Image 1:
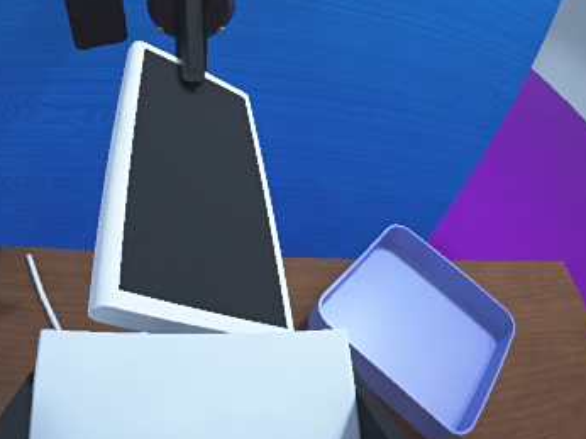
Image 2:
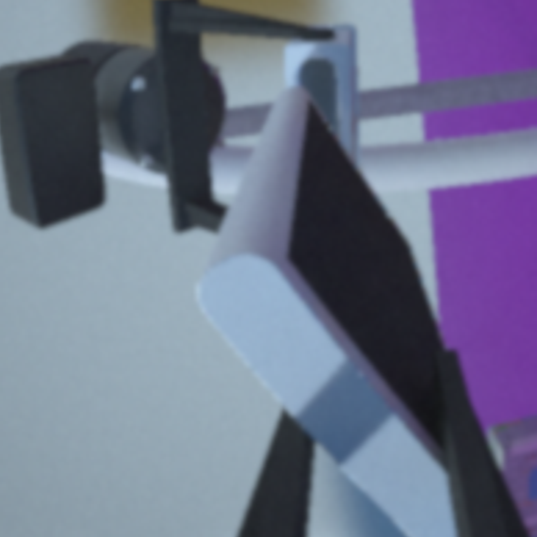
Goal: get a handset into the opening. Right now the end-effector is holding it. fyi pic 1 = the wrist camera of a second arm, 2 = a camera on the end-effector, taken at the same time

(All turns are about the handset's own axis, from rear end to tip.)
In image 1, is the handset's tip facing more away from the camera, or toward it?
toward
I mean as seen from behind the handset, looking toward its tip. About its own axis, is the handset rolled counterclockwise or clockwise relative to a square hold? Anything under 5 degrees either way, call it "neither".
counterclockwise
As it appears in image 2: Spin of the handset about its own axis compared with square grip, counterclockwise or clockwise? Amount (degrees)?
counterclockwise, 32 degrees
